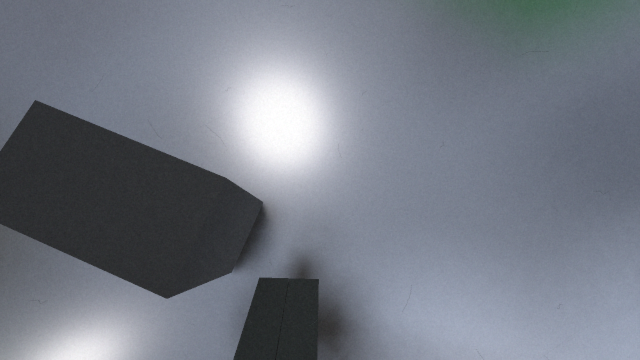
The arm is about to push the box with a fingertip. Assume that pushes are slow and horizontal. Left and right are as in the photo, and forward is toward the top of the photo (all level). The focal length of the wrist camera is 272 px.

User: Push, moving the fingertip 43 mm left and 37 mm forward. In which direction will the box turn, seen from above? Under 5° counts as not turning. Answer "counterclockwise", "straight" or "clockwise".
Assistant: counterclockwise
